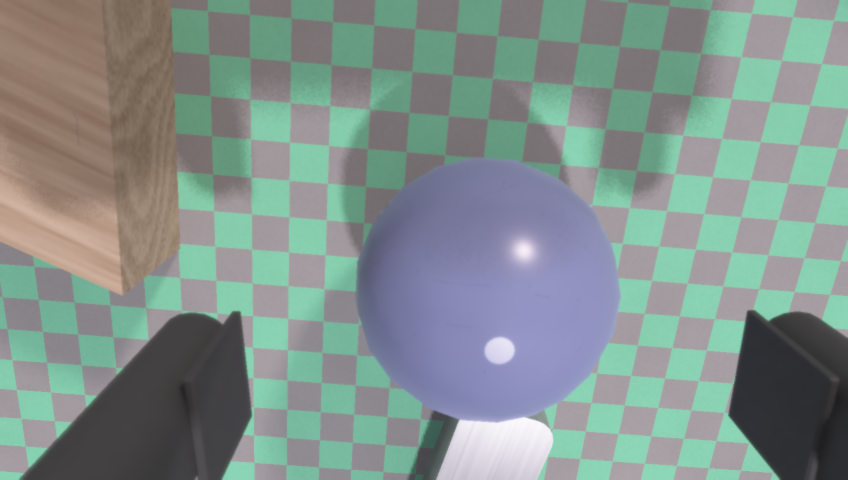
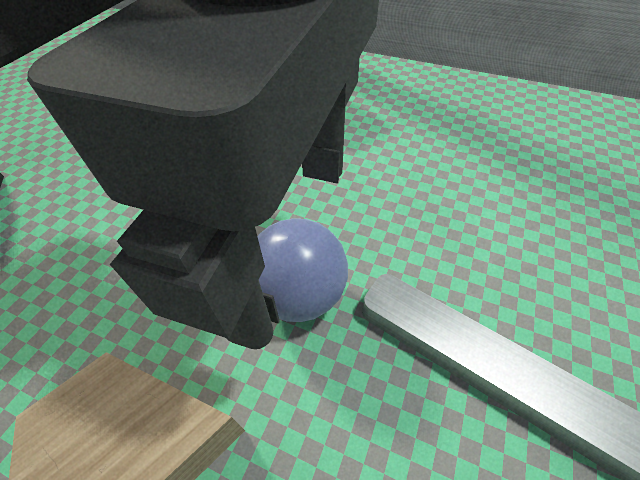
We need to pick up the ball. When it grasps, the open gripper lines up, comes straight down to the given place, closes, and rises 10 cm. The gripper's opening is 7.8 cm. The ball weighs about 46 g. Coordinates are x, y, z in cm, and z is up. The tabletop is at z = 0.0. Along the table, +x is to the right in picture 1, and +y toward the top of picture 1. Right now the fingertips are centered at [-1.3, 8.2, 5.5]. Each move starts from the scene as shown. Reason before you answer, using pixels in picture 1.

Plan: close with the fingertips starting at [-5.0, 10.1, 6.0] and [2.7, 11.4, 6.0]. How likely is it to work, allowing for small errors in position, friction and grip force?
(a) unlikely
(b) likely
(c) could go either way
Open fingertips: [239, 264] and [794, 173]
Their height above the table: 6.0 cm
Way in: clear.
Between the pads: nothing. They close 1.2 cm short of it.
Answer: a

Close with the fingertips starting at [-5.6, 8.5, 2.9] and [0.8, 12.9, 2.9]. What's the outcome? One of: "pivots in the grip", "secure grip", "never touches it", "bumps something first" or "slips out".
Open fingertips: [262, 284] and [602, 54]
Their height above the table: 2.9 cm
Way in: clear.
The fingers overlap it by 1.7 cm from their tips.
They meet a corner or a slope.
That's too steep for friction to hold.
Answer: slips out
